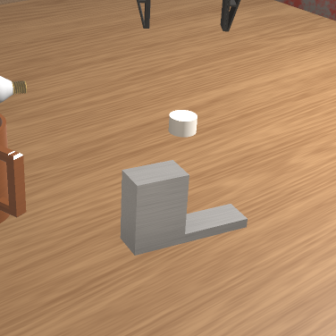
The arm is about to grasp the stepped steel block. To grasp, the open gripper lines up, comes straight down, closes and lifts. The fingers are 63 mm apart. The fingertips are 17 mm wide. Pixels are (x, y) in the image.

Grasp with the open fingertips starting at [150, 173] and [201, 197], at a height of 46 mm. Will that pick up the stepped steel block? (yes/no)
no
